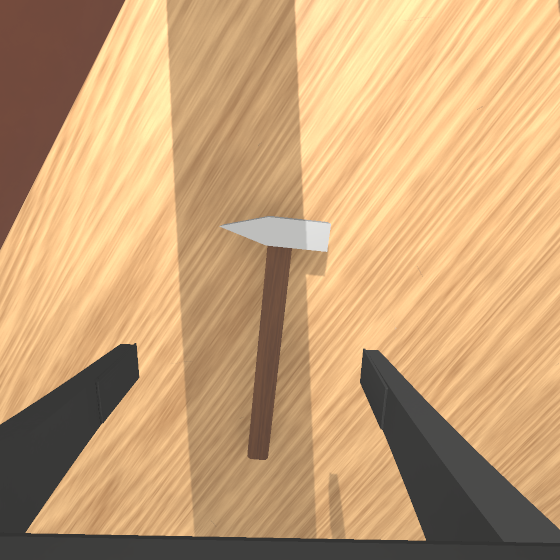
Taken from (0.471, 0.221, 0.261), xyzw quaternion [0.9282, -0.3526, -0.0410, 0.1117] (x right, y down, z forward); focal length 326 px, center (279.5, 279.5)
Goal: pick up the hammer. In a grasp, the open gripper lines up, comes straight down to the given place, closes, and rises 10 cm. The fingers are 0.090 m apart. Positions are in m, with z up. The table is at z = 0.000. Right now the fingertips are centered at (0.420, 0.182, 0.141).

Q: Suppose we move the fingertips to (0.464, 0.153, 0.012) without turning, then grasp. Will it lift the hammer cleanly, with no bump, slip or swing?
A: No.
